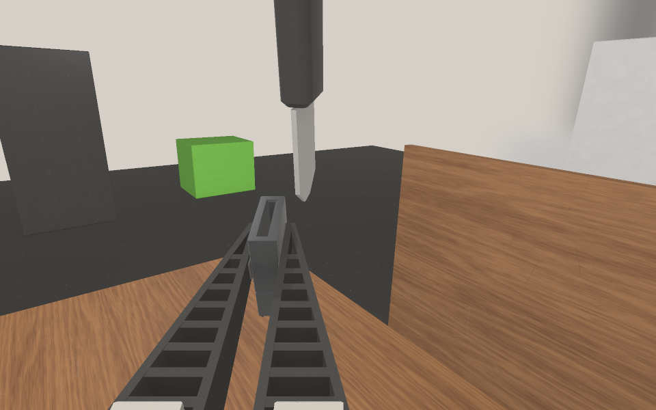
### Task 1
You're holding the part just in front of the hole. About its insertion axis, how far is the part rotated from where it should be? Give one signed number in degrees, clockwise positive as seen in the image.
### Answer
+13°
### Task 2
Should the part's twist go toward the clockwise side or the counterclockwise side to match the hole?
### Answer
counterclockwise
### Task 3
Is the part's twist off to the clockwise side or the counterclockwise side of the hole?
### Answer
clockwise
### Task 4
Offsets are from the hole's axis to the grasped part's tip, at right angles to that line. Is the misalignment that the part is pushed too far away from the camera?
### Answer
Yes
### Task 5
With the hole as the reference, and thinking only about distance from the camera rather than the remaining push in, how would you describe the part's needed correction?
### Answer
Closer to the camera
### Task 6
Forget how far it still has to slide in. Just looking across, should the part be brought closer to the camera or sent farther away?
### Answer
closer
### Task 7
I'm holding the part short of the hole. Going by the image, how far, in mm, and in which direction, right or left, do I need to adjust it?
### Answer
16.7 mm, left
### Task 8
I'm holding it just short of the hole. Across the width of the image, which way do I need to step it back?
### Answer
To the left.
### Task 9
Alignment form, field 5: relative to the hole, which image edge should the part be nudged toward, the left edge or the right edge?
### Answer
Left edge
